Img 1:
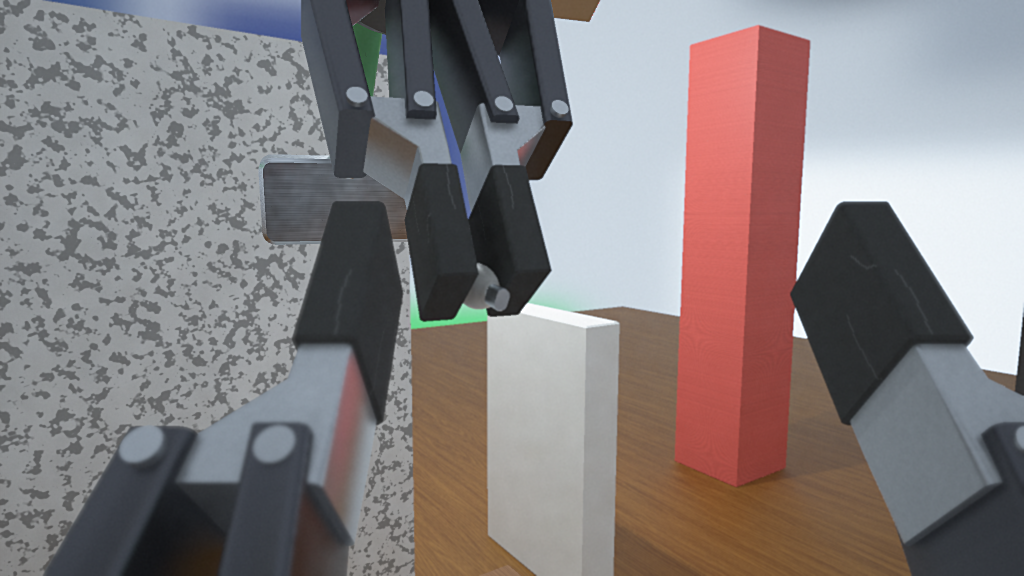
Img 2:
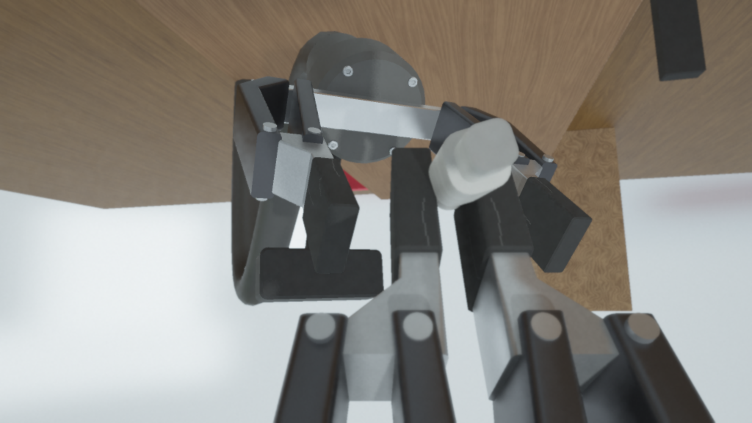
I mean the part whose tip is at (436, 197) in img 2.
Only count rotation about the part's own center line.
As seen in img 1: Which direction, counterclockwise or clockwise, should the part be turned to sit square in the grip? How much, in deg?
16.8° counterclockwise
